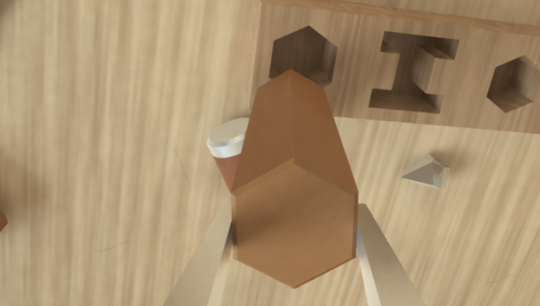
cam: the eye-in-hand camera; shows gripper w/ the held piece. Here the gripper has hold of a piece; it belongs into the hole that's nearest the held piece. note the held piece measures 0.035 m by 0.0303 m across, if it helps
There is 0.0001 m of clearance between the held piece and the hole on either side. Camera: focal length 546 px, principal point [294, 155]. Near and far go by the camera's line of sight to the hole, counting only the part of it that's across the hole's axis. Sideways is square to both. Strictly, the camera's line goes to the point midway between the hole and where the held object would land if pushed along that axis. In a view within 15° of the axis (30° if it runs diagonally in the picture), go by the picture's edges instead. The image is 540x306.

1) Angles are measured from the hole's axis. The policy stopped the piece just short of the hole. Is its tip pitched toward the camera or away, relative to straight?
Its tip is pitched away from the camera.
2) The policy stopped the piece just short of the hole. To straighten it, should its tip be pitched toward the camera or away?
Its tip should be pitched toward the camera.
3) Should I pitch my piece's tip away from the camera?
No.
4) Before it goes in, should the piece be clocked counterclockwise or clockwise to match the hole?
clockwise
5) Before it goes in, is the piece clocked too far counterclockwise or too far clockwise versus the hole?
counterclockwise
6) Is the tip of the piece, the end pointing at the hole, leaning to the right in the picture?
Yes
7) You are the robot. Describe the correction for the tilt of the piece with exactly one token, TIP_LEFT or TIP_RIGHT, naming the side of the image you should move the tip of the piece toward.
TIP_LEFT
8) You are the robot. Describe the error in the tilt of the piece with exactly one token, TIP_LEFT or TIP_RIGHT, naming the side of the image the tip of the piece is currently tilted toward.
TIP_RIGHT
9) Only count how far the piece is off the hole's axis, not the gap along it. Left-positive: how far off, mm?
13.9 mm
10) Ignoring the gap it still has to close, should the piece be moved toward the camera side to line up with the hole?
Yes
